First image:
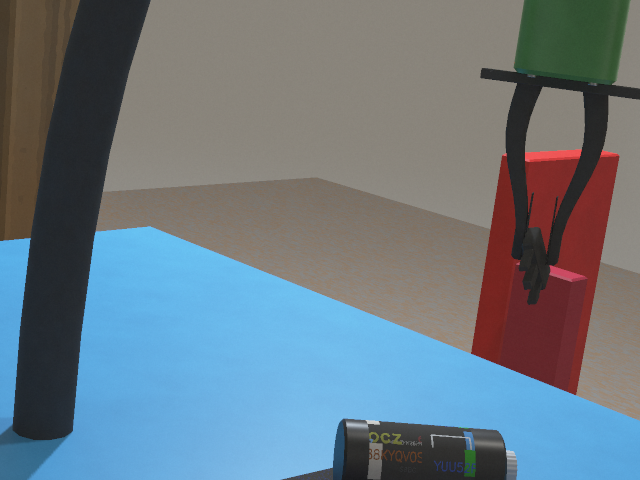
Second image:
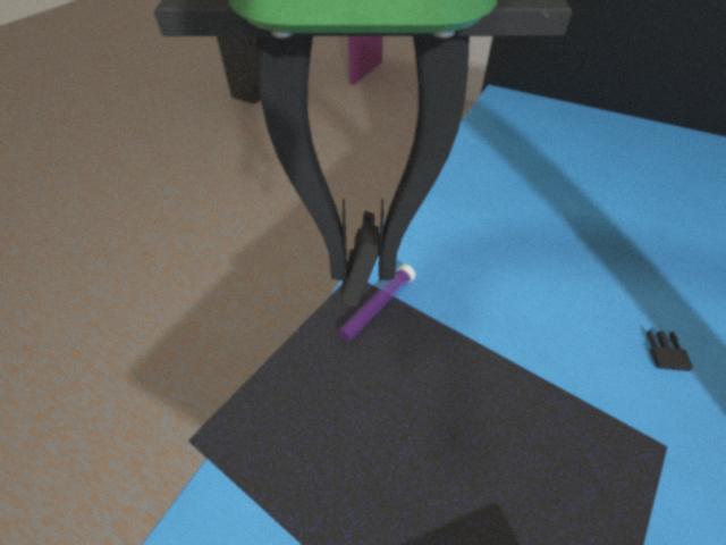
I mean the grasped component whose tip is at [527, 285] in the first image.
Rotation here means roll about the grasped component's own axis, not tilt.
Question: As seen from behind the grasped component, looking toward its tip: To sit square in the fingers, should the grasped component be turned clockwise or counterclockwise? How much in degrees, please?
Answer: counterclockwise, 19 deg
